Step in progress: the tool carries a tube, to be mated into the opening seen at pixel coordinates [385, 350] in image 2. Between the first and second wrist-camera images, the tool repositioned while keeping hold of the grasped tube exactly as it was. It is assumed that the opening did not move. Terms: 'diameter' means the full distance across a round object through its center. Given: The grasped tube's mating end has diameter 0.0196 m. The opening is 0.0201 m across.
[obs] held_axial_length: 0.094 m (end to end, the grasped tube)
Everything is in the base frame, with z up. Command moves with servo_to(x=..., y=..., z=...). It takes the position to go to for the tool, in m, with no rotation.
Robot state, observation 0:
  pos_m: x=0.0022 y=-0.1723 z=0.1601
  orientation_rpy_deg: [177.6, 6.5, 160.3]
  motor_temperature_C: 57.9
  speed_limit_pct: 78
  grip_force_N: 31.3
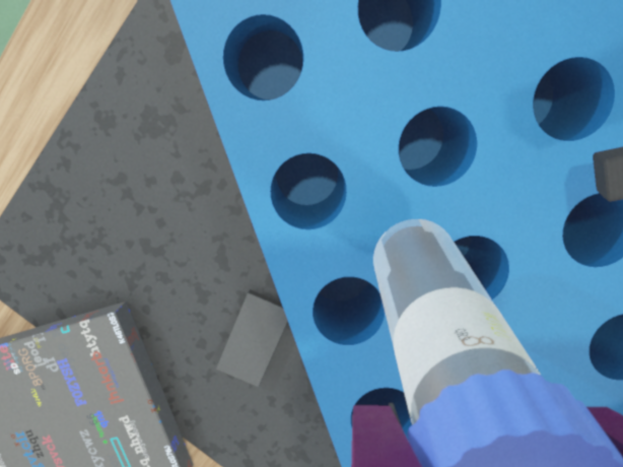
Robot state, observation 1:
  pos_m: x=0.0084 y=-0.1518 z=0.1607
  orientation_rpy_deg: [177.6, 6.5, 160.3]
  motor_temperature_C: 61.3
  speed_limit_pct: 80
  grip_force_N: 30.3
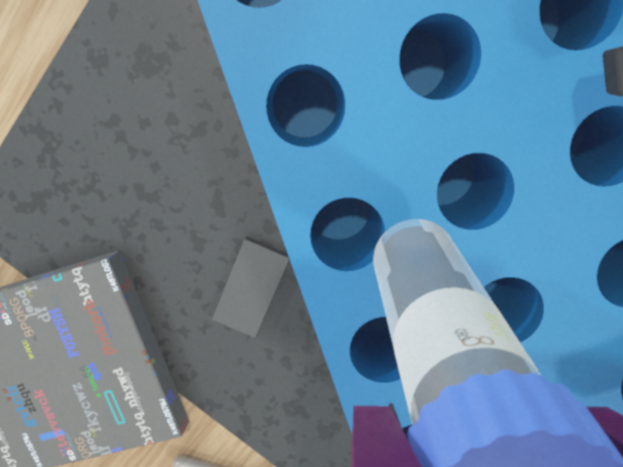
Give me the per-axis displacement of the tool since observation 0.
x=0.0062 y=0.0205 z=0.0006
